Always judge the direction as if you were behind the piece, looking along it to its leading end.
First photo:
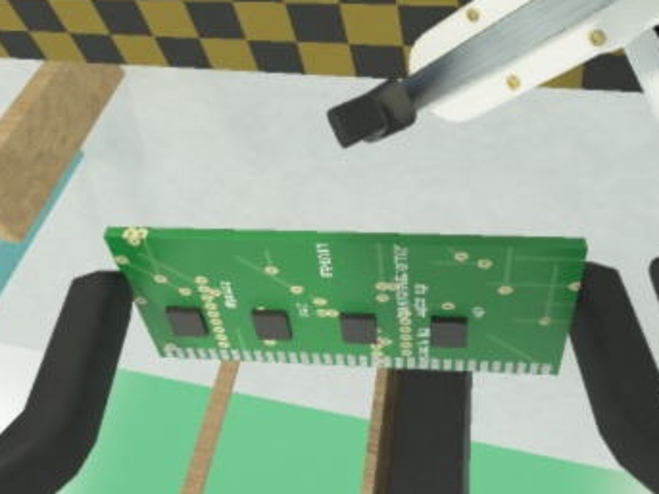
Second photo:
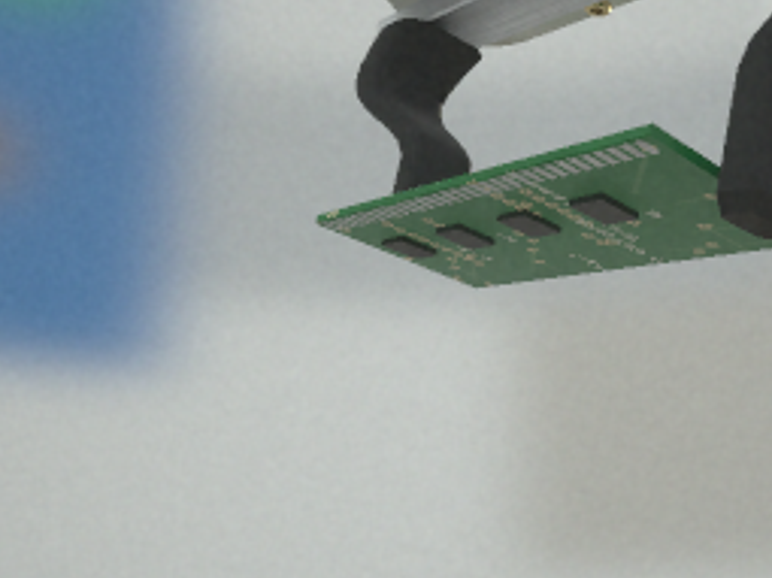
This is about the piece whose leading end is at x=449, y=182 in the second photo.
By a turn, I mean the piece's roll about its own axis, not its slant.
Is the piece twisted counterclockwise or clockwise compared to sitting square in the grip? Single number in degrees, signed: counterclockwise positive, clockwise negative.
-5
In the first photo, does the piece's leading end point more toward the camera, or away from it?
away
